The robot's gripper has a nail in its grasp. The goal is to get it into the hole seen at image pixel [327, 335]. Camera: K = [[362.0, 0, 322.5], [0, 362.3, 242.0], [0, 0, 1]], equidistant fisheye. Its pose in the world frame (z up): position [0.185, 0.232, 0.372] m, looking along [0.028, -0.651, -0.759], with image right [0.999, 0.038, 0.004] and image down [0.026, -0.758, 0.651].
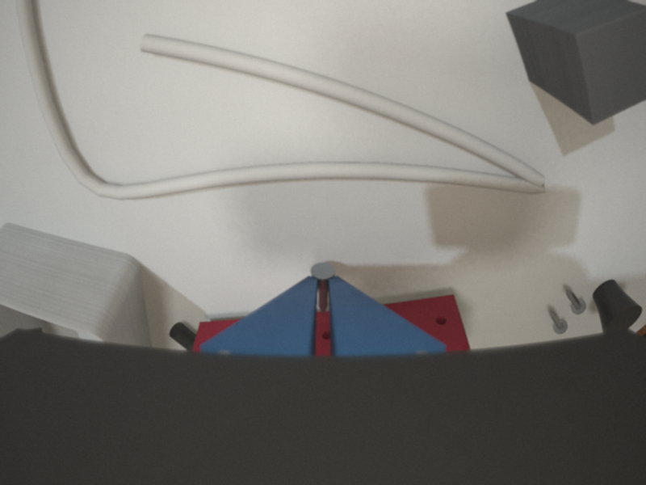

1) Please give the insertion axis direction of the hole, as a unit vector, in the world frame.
[0.20, -0.98, 0.00]
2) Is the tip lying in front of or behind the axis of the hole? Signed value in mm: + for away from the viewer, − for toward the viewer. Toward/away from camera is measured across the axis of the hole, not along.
+9.7
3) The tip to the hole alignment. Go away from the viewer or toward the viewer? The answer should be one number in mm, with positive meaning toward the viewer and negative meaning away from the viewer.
+9.7
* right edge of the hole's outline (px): (332, 333)
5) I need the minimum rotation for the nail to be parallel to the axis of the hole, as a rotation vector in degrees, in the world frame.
[3, 1, 10]
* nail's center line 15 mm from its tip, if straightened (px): (317, 294)
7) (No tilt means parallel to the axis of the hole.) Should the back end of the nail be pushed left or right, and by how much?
Left, 10°
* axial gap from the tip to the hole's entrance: 4.4 mm
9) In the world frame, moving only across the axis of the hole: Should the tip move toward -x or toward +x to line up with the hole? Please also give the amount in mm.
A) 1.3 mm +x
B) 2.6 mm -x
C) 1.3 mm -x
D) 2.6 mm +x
A
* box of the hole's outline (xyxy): [321, 330, 332, 339]
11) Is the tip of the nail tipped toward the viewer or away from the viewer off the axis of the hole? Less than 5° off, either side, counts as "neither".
neither
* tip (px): (322, 314)
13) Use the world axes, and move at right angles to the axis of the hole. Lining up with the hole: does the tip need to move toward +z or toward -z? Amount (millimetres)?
9.6 mm +z
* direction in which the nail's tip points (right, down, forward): [0.00, 0.79, 0.61]
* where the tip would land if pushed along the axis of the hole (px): (324, 319)
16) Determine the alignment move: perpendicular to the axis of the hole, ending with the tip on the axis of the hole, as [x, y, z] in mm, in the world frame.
[1.3, 0.3, 9.6]
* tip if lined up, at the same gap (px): (325, 329)
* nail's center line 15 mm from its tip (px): (322, 293)
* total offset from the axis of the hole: 9.7 mm
